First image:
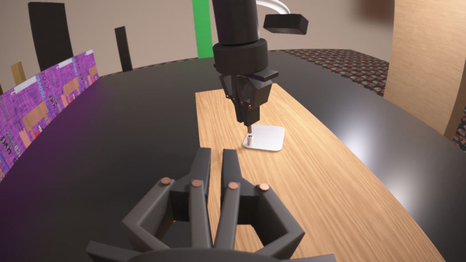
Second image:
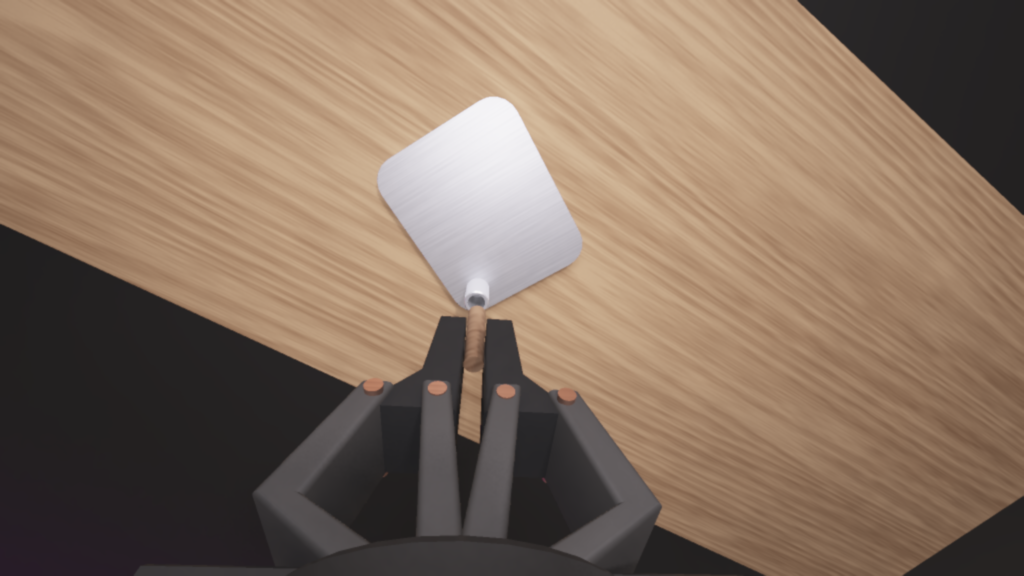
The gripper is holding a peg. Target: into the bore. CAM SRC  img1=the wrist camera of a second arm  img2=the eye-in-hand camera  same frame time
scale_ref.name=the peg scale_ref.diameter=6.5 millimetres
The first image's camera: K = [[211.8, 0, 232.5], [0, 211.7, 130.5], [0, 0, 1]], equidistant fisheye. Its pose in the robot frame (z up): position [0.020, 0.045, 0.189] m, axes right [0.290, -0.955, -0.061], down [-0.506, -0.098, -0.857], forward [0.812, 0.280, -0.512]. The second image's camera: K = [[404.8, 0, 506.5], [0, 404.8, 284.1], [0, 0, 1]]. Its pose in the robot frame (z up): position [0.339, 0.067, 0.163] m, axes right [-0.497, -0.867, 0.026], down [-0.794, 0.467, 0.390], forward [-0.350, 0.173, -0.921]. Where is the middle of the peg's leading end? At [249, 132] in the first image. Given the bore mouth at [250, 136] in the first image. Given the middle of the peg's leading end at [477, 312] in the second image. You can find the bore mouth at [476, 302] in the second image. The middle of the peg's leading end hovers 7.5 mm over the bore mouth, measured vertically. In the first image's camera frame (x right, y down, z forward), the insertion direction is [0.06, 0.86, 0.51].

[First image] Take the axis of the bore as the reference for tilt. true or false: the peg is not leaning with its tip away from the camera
false

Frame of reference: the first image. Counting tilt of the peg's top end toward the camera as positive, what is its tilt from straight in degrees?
4°

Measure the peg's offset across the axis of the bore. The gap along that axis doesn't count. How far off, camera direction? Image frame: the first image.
1 mm too close to the camera.

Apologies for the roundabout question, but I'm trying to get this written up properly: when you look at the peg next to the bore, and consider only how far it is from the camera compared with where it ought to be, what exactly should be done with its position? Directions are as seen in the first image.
Move it farther from the camera
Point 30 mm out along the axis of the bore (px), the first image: [249, 118]
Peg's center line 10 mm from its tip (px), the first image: [249, 126]
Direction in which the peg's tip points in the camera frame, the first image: [0.13, 0.82, 0.56]
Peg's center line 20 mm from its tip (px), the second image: [474, 344]
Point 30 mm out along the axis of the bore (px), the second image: [472, 341]
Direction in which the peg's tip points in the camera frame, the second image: [-0.03, -0.47, 0.88]
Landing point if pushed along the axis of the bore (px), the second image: [477, 304]
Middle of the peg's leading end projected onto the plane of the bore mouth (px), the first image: [249, 136]
